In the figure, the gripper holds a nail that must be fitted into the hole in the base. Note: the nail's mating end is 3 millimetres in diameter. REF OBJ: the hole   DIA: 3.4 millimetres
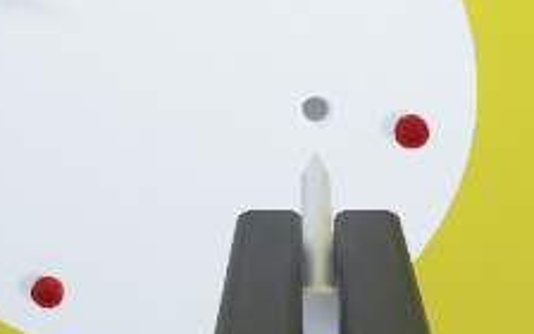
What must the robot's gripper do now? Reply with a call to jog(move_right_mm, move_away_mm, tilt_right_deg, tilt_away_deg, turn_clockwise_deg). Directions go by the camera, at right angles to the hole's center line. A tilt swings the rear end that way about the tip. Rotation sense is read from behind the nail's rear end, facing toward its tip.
jog(0.1, 4.3, 0, -7, 0)
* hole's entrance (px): [314, 111]
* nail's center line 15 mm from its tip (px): [317, 242]
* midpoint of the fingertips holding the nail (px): [317, 236]
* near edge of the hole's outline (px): [314, 98]
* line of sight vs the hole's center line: 25.0°
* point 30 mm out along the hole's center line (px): [318, 237]
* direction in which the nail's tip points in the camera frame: [0.04, -0.43, 0.90]
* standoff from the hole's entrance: 20.0 mm
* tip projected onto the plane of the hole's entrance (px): [313, 79]
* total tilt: 7.3°
